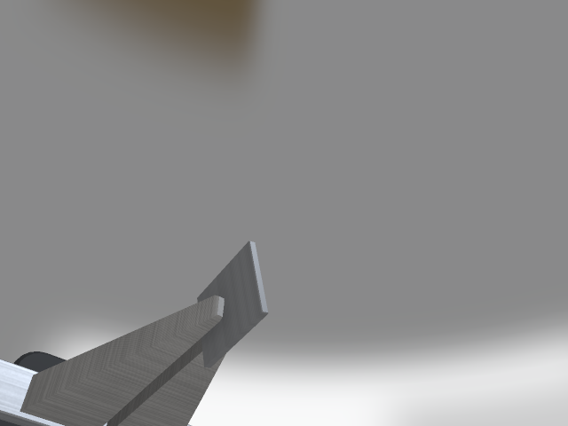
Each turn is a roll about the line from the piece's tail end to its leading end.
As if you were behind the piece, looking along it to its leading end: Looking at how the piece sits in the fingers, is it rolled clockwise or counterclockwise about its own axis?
clockwise
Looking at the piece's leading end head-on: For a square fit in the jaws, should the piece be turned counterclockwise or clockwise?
clockwise
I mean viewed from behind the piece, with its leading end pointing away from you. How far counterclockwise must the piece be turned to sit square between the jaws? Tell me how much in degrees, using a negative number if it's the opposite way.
13
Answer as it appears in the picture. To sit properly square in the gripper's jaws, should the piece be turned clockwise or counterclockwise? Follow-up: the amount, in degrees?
clockwise, 13°
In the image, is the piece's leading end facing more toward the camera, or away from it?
toward
